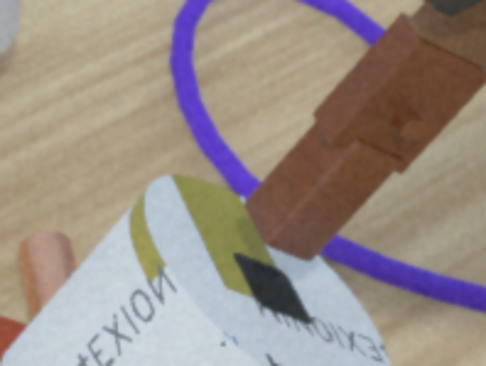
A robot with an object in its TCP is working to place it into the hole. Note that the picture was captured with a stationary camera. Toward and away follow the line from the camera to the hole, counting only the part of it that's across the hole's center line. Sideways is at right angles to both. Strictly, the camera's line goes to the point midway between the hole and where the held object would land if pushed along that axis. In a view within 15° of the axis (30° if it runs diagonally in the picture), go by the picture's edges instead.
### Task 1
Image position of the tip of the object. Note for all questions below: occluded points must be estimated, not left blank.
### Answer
[276, 232]

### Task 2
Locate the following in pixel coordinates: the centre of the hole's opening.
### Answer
[272, 288]

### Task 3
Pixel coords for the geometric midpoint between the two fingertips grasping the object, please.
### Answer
[484, 5]

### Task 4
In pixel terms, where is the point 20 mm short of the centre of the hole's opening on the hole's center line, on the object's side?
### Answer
[352, 201]

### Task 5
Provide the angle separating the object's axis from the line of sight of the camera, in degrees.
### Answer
67°

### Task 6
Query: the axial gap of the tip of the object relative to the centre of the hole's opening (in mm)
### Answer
8 mm

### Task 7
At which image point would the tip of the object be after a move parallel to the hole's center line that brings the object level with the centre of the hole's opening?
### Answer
[246, 265]

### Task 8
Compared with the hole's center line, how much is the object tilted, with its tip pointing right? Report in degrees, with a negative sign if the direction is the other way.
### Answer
0

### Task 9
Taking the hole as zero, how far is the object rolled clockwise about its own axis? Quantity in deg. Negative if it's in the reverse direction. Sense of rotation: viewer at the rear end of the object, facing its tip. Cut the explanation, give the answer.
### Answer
0

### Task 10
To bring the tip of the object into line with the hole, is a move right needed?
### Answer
Yes

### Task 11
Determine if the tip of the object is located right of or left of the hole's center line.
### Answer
Left
